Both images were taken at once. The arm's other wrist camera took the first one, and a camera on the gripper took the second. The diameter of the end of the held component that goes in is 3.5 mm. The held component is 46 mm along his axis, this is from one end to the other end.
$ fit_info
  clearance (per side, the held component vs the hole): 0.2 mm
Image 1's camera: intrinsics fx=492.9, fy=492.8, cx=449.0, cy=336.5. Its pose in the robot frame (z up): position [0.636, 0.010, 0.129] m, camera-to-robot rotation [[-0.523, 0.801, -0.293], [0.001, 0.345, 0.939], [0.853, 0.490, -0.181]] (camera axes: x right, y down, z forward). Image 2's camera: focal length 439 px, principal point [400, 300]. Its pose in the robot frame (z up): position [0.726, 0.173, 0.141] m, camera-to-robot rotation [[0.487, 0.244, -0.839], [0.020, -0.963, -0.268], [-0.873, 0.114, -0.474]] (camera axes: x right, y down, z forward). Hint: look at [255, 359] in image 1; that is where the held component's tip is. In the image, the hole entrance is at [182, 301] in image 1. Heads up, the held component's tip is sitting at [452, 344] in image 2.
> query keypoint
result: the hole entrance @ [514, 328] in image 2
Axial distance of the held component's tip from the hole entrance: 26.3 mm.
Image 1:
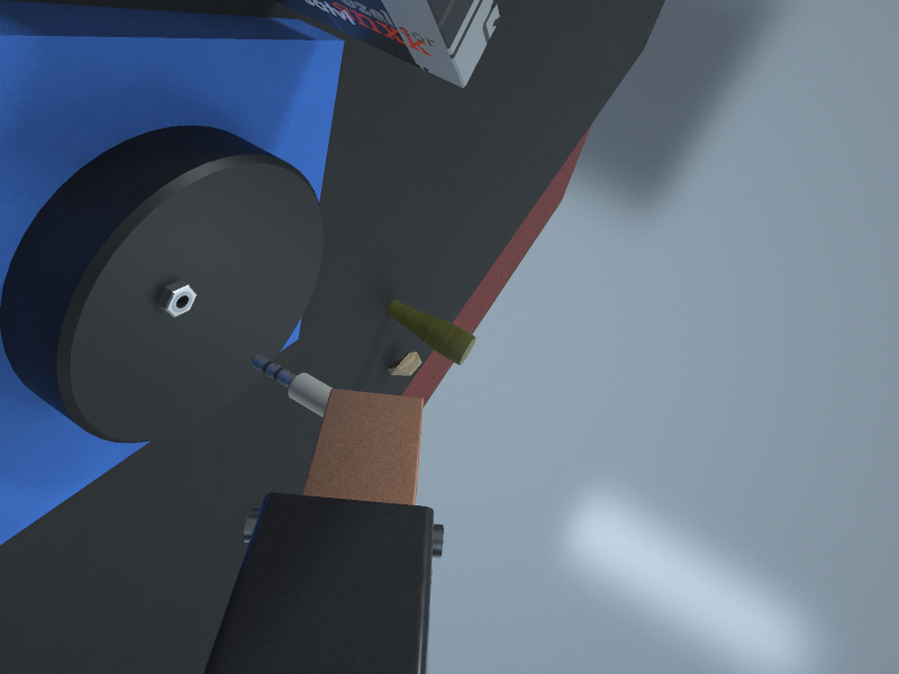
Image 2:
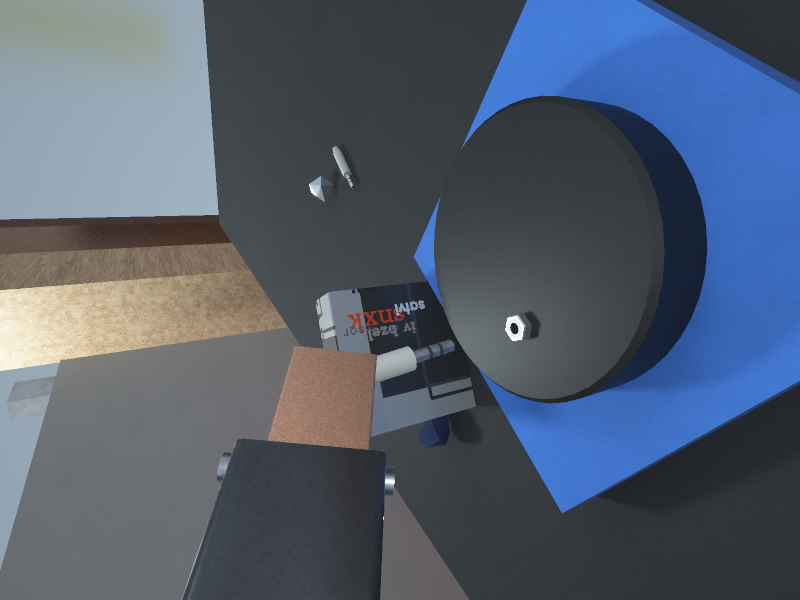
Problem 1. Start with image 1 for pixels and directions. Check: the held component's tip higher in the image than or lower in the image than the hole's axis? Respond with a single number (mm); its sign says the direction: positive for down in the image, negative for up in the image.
2.4
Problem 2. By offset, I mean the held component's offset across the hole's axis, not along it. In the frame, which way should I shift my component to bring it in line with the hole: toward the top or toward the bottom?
top
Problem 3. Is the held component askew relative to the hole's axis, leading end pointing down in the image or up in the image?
down
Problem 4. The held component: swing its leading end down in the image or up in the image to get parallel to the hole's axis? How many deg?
up, 1.7°
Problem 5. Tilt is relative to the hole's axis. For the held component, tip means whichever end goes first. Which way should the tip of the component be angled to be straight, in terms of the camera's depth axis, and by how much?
Toward the camera, 6.9°
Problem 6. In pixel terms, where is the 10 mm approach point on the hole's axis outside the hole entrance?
[211, 320]
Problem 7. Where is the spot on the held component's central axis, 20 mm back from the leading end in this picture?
[318, 396]
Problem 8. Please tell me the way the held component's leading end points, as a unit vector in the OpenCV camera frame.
[-0.86, -0.43, 0.29]
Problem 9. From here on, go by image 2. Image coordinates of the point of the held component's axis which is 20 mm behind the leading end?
[391, 364]
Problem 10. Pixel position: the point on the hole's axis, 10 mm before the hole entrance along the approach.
[490, 333]
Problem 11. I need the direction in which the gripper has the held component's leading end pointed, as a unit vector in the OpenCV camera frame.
[0.88, -0.23, 0.42]
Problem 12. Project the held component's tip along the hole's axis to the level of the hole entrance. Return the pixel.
[519, 331]
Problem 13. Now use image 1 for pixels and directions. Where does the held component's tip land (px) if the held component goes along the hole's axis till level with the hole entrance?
[175, 308]
